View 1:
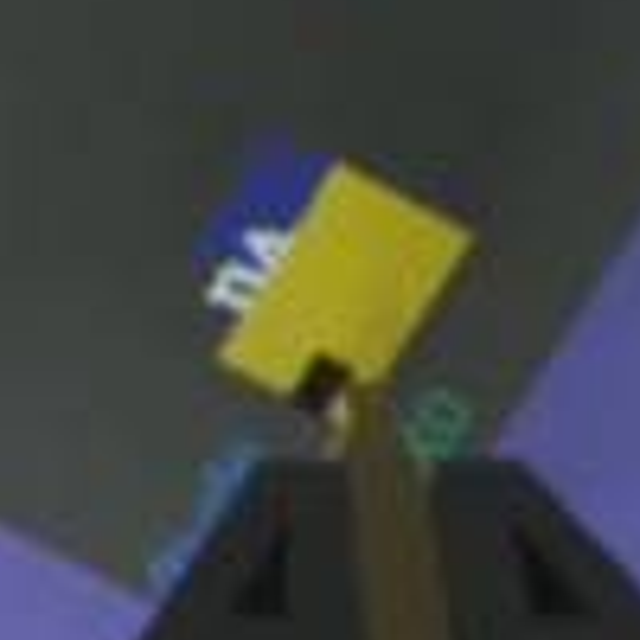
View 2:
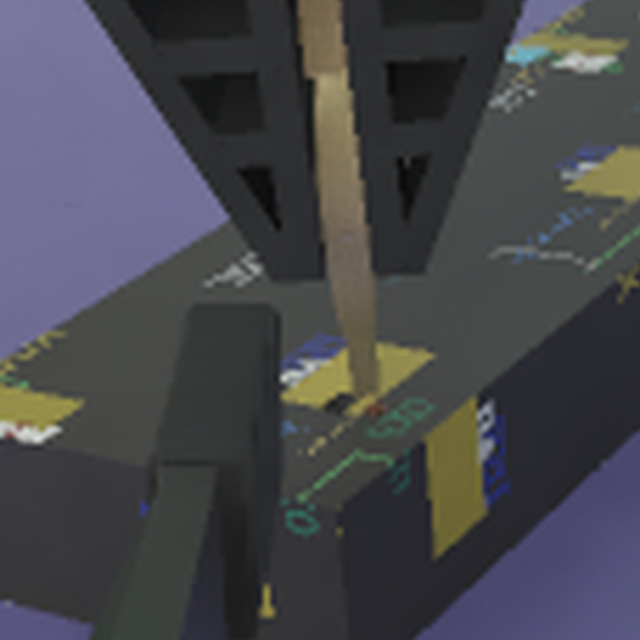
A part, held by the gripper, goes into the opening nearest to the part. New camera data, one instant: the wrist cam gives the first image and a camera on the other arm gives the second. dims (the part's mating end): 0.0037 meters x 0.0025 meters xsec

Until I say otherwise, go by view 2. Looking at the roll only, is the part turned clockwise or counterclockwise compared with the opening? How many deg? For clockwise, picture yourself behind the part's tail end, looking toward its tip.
Unclear from this view: somewhere between 11 deg counterclockwise and 40 deg counterclockwise. A closer look or another angle would help.
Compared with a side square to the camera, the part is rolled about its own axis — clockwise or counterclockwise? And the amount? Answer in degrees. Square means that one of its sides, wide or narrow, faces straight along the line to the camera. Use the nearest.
Unclear from this view: probably between 26 deg clockwise and 44 deg counterclockwise. A closer look or another angle would help.
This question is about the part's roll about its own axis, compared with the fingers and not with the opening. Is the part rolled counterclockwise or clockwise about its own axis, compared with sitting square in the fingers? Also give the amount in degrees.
Can't tell exactly from this view: somewhere between 21 deg clockwise and 7 deg counterclockwise. A closer look or another angle would help.
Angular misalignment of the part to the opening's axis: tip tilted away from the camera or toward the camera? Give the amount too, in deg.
0 deg
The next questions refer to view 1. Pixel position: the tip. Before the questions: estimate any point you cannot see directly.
(366, 408)
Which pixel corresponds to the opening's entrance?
(320, 385)
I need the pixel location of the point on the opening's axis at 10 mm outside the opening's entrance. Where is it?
(329, 471)
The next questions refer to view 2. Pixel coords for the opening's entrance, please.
(340, 403)
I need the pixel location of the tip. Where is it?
(365, 389)
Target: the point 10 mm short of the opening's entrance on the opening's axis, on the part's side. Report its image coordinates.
(330, 311)
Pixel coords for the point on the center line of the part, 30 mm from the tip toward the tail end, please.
(337, 104)
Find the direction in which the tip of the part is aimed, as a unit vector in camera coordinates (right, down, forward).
[0.08, 0.93, 0.35]
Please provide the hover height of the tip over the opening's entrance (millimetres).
1.7 mm
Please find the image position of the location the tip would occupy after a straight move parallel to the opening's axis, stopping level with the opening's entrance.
(367, 404)
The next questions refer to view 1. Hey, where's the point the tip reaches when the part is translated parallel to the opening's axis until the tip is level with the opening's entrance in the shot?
(364, 394)
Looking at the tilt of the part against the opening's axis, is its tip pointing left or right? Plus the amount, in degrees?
0 deg
